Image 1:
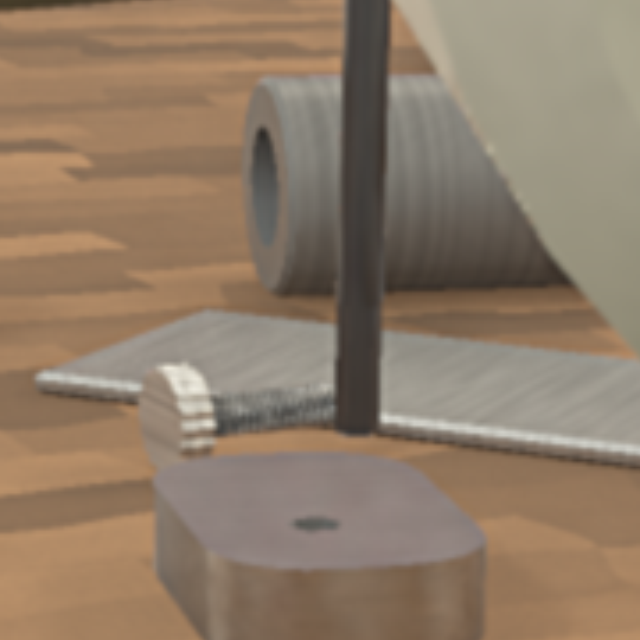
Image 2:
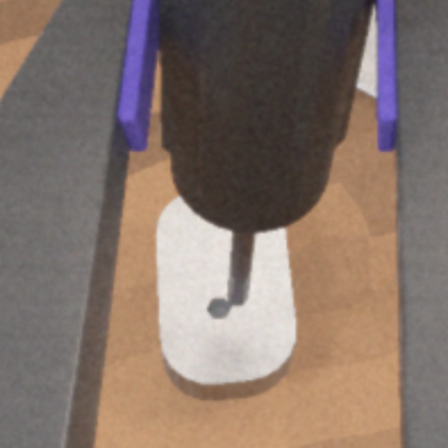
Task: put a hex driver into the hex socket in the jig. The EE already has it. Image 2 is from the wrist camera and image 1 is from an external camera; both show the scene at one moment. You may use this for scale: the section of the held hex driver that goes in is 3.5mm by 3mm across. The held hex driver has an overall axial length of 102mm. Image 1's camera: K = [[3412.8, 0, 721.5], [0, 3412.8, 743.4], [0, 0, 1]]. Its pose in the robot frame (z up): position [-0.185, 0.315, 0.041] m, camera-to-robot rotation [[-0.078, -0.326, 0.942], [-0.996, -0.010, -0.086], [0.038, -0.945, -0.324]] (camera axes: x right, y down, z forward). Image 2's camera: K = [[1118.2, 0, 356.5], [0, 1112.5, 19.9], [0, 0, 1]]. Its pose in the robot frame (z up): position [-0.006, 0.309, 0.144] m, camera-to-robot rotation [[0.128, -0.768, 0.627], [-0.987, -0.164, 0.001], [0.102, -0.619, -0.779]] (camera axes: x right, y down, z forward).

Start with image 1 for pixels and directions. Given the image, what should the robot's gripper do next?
Twist the hex driver 8° counterclockwise, as seen from its upper end. Shift the hex driver 3 mm left and 1 mm away from the camera. Then guide it straight in.

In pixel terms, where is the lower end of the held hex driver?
[356, 433]

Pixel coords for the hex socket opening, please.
[315, 524]

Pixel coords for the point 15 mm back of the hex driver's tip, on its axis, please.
[361, 236]

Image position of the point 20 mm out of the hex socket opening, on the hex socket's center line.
[314, 266]

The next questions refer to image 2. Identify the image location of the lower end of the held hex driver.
[237, 298]

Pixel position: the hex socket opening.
[219, 308]

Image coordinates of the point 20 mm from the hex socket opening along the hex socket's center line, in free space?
[219, 252]

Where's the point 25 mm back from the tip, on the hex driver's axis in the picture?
[245, 222]

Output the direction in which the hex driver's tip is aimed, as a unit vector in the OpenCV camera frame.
[-0.12, 0.62, 0.77]

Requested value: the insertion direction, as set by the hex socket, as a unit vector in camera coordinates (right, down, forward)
[-0.10, 0.62, 0.78]

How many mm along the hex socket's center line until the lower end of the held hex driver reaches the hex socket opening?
7 mm

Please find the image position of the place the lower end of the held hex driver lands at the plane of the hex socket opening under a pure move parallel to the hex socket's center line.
[236, 317]

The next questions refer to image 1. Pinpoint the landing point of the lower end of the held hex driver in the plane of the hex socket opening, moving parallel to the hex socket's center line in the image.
[355, 528]
